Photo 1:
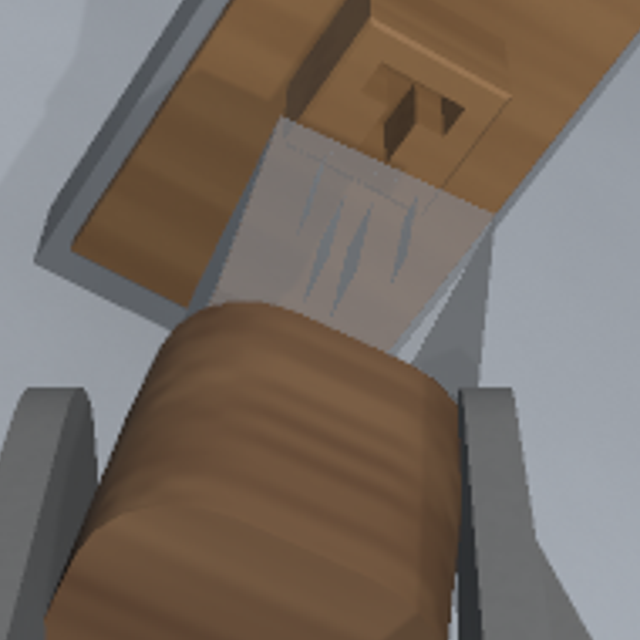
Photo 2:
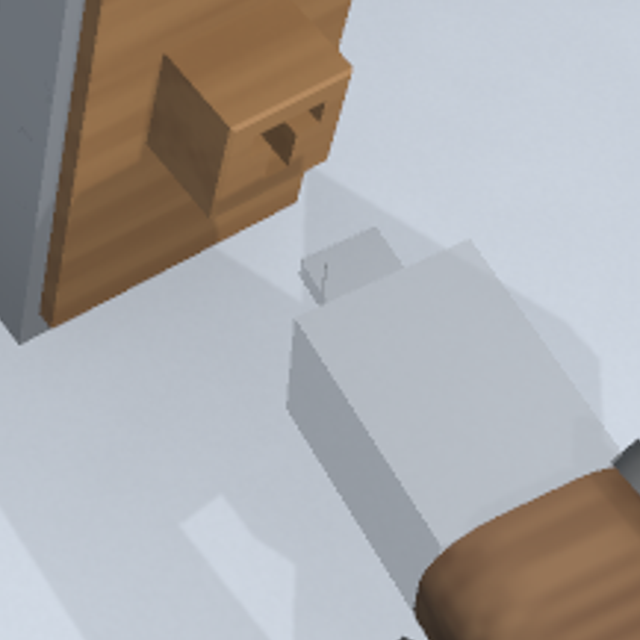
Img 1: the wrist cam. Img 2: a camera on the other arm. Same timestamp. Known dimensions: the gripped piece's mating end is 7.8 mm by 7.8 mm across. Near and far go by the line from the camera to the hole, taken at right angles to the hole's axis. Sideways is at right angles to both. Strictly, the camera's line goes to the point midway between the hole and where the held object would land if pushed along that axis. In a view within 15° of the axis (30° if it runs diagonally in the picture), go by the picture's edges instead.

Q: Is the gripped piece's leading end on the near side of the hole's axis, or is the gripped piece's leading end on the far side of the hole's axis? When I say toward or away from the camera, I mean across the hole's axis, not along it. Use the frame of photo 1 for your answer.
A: Far side
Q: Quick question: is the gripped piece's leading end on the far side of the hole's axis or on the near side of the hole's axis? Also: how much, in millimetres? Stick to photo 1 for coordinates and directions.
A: Far side, 1 mm
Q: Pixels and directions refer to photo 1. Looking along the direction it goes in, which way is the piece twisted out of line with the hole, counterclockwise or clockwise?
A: It's twisted 7.8° counterclockwise out of line.
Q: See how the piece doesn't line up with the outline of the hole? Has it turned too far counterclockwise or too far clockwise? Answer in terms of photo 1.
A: counterclockwise
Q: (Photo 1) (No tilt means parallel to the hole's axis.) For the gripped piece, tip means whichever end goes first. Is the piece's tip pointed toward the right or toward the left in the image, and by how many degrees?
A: Toward the right, 6.7°
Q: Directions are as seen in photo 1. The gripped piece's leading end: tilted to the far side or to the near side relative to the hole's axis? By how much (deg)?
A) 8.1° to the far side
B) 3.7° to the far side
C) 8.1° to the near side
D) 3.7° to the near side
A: B
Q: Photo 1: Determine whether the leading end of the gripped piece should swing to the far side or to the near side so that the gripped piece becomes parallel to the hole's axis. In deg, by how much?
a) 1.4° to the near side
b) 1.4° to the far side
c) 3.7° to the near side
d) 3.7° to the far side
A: c
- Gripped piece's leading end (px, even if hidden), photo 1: (353, 207)
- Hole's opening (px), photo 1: (396, 121)
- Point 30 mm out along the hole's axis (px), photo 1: (403, 340)
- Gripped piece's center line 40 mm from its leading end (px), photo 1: (266, 549)
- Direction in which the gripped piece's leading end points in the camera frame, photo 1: [0.12, -0.38, 0.92]
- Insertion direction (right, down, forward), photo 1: [0.00, -0.44, 0.90]
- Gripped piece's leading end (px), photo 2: (334, 263)
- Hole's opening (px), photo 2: (282, 146)
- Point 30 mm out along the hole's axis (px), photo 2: (495, 386)
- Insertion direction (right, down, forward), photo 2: [-0.52, -0.65, 0.56]
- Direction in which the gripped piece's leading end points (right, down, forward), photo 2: [-0.40, -0.70, 0.59]
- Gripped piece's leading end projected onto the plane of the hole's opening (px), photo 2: (257, 174)
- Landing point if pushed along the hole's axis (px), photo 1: (354, 132)
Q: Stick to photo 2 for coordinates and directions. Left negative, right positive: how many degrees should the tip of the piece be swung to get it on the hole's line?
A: -6.9°
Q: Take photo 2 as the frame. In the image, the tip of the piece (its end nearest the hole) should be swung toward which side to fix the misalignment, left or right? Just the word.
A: left
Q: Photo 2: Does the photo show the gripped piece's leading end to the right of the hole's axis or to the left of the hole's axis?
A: Left
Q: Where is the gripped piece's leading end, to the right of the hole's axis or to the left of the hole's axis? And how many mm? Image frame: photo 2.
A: Left, 4 mm
